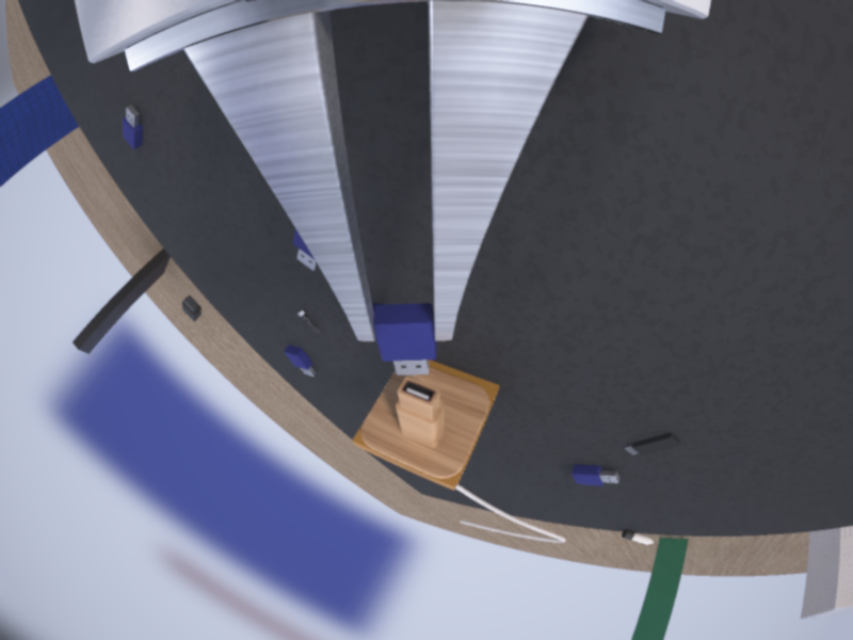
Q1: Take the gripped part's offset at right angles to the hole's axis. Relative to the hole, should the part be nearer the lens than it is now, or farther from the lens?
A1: Nearer
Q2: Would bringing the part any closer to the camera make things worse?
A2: No
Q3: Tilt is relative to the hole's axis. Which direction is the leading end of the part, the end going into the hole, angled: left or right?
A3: right
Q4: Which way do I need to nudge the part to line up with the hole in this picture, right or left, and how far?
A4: Right, 1.3 mm
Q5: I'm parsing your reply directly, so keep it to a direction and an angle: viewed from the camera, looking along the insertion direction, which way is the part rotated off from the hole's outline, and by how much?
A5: counterclockwise 25°
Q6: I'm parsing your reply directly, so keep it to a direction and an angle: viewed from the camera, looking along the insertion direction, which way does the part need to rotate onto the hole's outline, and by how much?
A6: clockwise 25°
